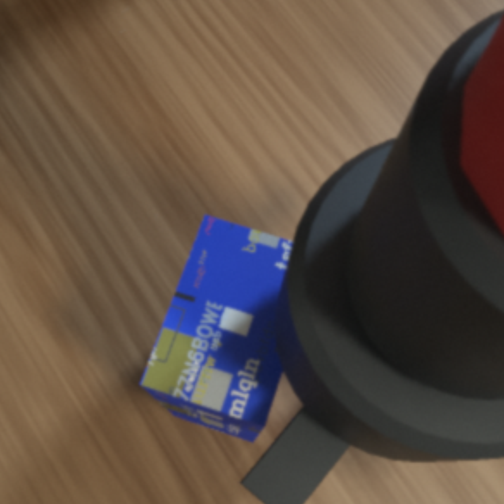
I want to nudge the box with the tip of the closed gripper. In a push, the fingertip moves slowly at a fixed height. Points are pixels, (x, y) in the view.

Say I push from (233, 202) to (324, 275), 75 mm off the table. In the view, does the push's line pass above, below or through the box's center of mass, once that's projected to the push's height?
Above it

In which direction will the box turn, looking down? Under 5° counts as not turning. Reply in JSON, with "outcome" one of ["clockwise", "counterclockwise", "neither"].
{"outcome": "clockwise"}
